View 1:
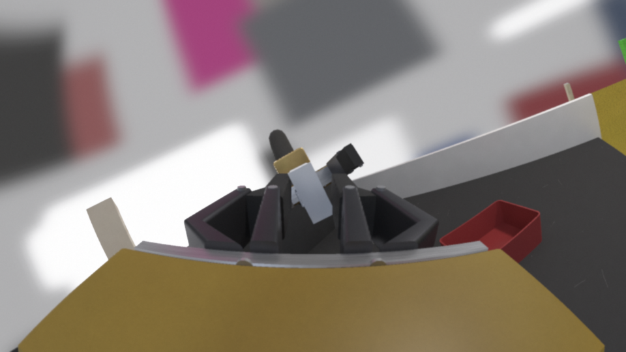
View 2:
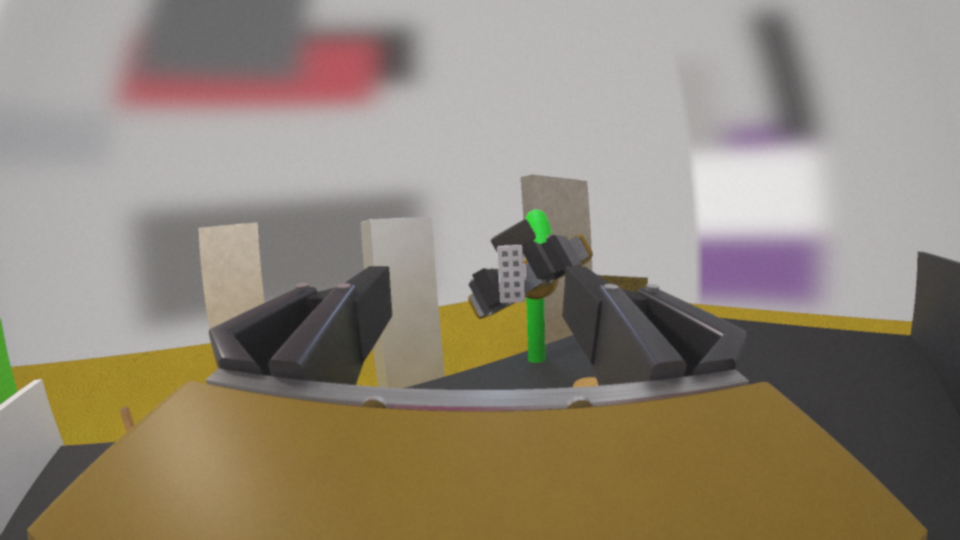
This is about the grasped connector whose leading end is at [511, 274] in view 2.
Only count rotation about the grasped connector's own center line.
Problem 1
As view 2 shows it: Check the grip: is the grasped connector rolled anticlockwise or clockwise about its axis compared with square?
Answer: Clockwise
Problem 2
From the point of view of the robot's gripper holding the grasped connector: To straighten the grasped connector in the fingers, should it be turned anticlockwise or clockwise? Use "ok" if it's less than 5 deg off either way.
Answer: Clockwise
